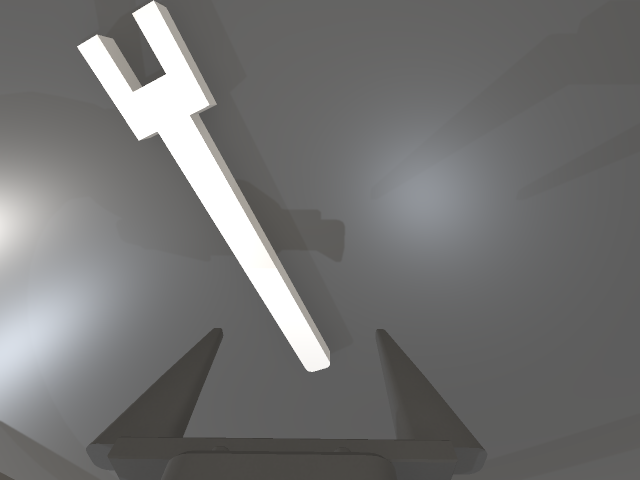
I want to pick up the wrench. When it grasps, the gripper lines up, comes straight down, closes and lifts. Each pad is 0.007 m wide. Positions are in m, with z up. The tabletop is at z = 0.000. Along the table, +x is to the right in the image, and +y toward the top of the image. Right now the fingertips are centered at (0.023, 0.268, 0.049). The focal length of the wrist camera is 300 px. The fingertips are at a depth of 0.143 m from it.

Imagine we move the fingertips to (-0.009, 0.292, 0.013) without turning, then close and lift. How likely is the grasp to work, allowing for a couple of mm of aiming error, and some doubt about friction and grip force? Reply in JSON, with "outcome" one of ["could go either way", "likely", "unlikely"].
{"outcome": "unlikely"}
